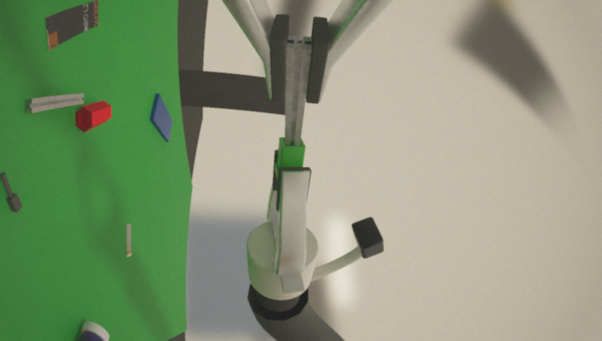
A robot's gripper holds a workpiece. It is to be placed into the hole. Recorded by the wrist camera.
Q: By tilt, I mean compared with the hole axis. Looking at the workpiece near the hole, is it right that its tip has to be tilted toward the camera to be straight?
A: Yes

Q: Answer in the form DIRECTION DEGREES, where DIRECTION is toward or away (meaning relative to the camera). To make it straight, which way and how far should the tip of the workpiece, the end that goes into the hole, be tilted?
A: toward 32

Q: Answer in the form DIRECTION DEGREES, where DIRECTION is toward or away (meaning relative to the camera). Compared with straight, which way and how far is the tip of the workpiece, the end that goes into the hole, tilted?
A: away 32

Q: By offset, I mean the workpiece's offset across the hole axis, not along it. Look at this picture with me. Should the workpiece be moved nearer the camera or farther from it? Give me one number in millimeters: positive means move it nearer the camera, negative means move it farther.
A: -4.9 mm

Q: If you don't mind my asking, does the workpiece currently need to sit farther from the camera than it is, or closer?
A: farther

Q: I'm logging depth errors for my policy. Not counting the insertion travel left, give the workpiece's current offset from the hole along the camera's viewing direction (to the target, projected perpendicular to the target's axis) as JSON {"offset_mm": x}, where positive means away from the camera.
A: {"offset_mm": -4.9}
